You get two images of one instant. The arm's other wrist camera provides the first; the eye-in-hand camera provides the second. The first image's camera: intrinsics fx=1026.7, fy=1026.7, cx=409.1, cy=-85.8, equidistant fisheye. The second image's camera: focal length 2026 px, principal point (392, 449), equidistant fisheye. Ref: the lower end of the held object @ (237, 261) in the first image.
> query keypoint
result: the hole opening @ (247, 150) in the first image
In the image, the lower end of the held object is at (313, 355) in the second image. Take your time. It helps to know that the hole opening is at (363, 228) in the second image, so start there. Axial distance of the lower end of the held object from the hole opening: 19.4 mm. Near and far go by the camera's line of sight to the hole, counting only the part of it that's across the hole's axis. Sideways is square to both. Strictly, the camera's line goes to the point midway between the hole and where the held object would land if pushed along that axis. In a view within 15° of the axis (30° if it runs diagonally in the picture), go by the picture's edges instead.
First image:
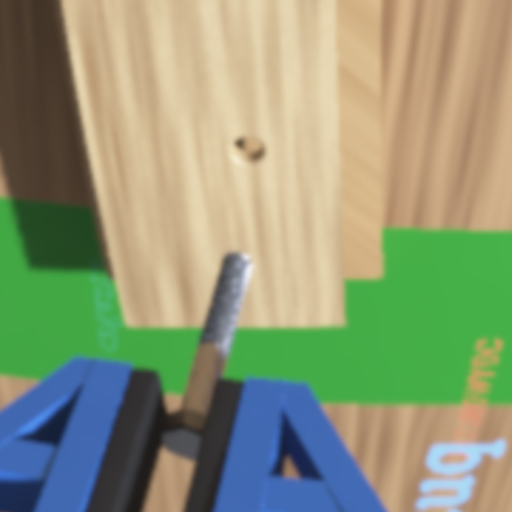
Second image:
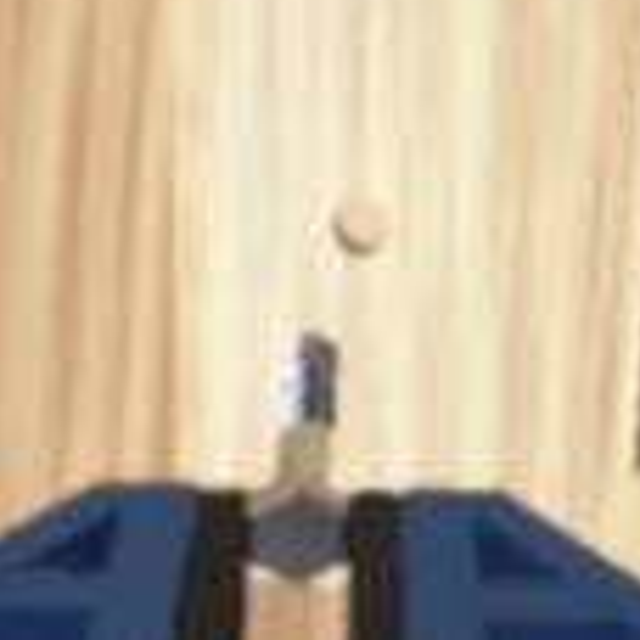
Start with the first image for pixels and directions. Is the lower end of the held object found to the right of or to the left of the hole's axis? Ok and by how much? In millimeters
Left, 0.1 mm
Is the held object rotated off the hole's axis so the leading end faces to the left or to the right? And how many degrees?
Right, 8°
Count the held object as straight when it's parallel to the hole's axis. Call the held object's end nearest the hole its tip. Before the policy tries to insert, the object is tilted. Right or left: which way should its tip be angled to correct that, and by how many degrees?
Left, 8 degrees
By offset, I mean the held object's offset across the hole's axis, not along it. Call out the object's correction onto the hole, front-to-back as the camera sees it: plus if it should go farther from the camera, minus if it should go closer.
+1.1 mm
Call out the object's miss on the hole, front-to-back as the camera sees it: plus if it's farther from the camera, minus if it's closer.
-1.1 mm
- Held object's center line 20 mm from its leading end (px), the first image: (194, 420)
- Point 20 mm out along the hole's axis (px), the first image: (237, 273)
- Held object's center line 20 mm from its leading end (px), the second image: (299, 514)
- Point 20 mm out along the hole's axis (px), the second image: (312, 340)
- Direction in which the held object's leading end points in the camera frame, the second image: [0.00, -0.42, 0.91]
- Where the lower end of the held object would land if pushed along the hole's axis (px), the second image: (362, 244)
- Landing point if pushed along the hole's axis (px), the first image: (247, 143)
